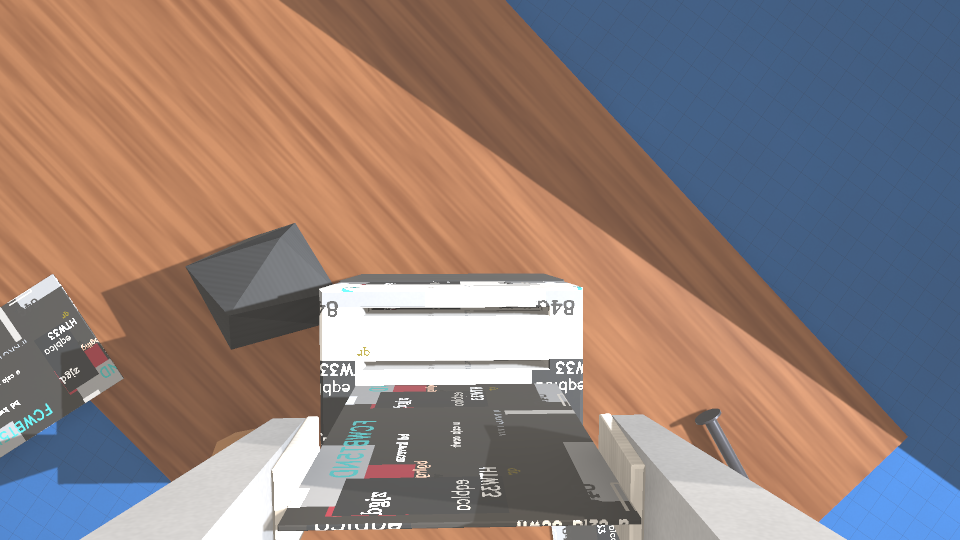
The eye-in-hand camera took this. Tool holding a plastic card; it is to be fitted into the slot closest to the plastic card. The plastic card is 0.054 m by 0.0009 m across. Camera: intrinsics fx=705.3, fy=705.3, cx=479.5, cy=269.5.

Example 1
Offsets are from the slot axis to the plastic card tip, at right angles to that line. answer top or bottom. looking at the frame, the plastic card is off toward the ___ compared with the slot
bottom
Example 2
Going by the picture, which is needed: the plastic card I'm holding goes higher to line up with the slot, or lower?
higher
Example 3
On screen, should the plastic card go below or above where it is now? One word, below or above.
above
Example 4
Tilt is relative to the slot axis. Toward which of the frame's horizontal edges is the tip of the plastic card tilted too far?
Toward the top edge
